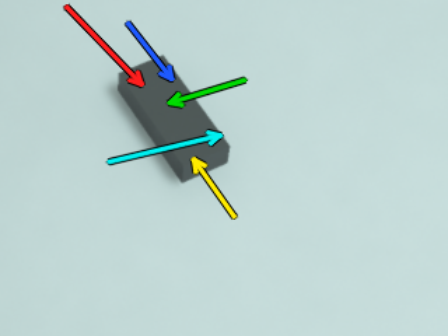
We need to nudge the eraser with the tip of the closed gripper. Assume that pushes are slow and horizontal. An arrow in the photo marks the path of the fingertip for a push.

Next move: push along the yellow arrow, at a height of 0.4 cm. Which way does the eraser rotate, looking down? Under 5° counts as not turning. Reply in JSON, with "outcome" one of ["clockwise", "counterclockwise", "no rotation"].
{"outcome": "no rotation"}
